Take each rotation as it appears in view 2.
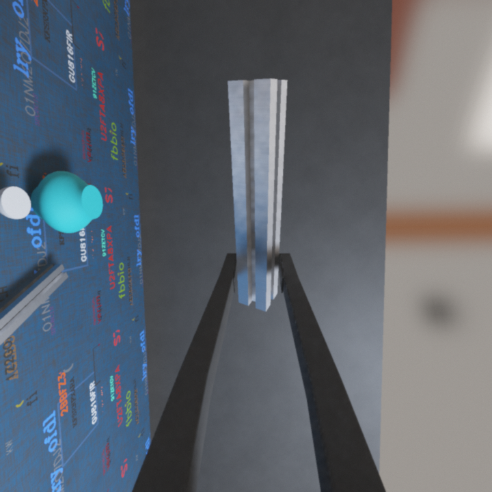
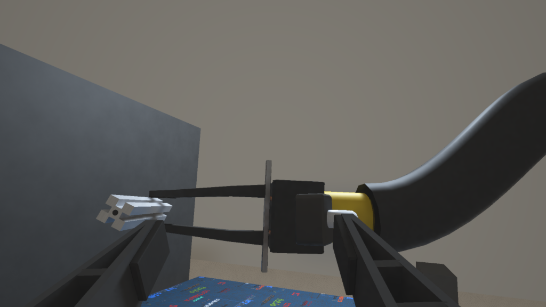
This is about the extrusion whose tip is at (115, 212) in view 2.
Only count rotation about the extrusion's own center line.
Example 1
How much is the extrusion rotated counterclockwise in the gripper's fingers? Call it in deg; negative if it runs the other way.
-25
